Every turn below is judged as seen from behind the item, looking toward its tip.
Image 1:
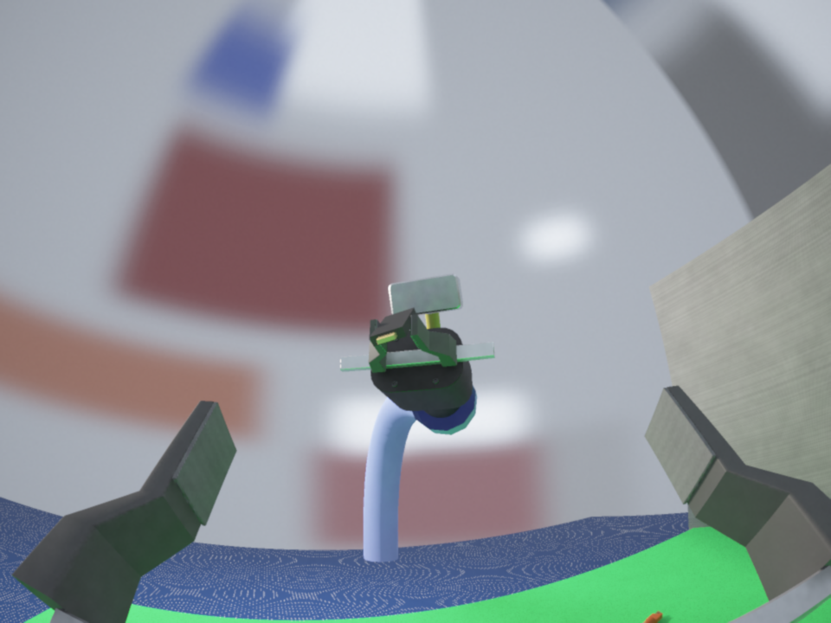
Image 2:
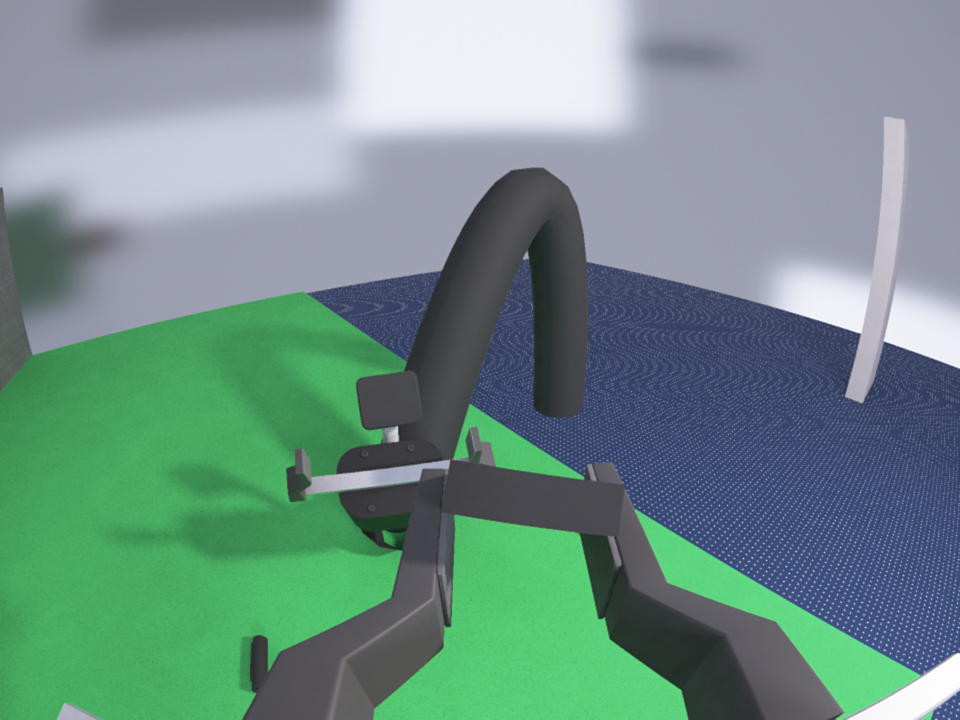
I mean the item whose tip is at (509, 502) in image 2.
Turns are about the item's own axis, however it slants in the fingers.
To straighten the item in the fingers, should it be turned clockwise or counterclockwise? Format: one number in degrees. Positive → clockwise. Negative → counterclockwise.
-11
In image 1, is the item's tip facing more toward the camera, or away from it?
toward
